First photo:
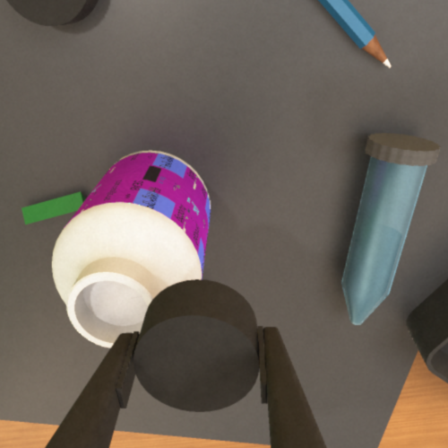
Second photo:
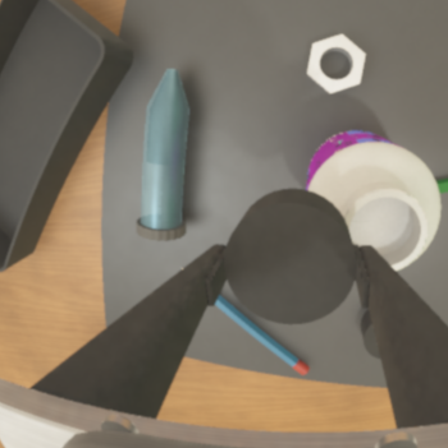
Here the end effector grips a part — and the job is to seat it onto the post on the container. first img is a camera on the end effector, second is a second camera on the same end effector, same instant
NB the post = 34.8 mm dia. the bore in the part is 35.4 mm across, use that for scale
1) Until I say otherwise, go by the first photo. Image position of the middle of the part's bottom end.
(200, 327)

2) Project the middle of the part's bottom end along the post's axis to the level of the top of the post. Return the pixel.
(202, 309)

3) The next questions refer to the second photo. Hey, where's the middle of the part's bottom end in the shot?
(293, 243)

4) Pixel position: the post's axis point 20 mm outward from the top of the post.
(395, 252)

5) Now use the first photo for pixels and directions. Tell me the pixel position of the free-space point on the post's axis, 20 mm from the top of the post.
(99, 345)

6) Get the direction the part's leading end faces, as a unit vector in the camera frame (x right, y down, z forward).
[0.02, -0.56, 0.83]

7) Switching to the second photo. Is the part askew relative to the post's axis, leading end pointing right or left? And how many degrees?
0 degrees

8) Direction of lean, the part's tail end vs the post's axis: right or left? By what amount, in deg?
0 degrees

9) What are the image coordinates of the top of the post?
(385, 232)

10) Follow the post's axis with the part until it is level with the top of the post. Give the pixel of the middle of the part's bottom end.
(295, 232)

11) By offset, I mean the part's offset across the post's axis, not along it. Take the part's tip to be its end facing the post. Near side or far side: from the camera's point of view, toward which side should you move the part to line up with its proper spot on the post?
Far side

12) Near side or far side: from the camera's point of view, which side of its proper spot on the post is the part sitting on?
Near side

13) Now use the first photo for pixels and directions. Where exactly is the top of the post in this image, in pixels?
(112, 313)

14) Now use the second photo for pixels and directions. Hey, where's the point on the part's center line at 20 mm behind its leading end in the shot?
(290, 266)

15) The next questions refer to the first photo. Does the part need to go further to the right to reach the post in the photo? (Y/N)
N
